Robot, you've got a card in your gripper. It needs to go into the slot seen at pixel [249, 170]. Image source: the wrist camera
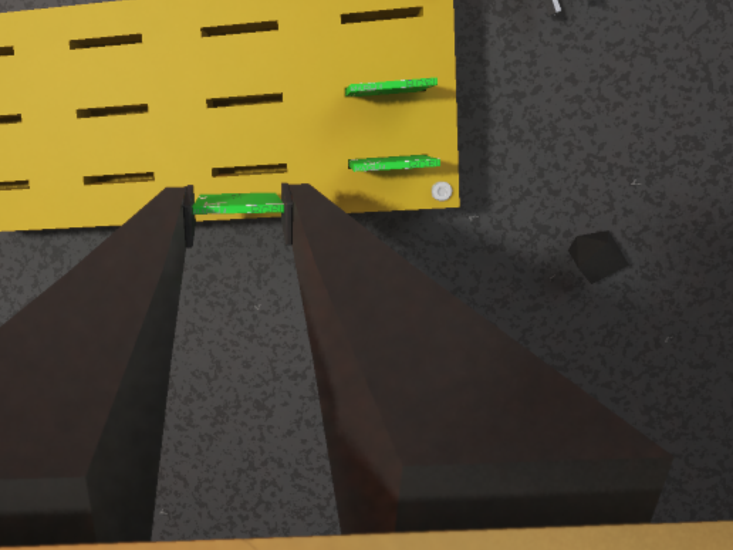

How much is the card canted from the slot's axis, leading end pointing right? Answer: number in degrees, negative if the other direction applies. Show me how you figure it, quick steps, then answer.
Leading end at [237, 196]
30 mm back along its center line: [238, 208]
If it were straight, that would be at [222, 209]
The difference has a component of 15.5 px right
At about 3.74 px/mm, that's 15.5 / 3.74 = 4.1 mm
Its tail end leans asin(4.1 / 30) = 8° that way, so its leading end points left
So: -8
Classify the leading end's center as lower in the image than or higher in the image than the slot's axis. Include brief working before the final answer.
Leading end at [237, 196], slot at [249, 170]
Gap along the axis ≈ 7.0 mm
Pushed straight in, it lands at [240, 193]
Its miss has a component of 23.6 px down in the image
Scale that way ≈ 3.03 px/mm
Offset = 23.6 / 3.03 = 7.8 mm
So: Lower
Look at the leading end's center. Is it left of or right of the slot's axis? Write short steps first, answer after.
Leading end at [237, 196], slot at [249, 170]
Gap along the axis ≈ 7.0 mm
Pushed straight in, it lands at [240, 193]
Its miss has a component of 8.4 px left
Scale that way ≈ 3.01 px/mm
Offset = 8.4 / 3.01 = 2.8 mm
So: Left
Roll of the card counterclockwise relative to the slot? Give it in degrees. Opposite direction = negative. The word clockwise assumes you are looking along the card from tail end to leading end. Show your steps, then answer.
Across its leading end, its midline runs from [200, 197] to [275, 195]
Matched to the slot, that would run from [200, 199] to [275, 193]
So it's rolled about 3° clockwise
So: -3
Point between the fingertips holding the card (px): [238, 203]
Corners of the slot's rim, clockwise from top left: [211, 168], [286, 163], [287, 172], [212, 177]
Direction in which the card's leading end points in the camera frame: [-0.02, -0.11, 0.99]
